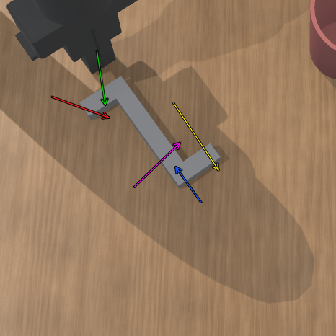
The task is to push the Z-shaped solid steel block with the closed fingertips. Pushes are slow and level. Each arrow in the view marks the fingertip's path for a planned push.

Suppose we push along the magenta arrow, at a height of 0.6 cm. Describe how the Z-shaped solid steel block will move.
It slides, and turns counterclockwise by about 30° (seen from above).
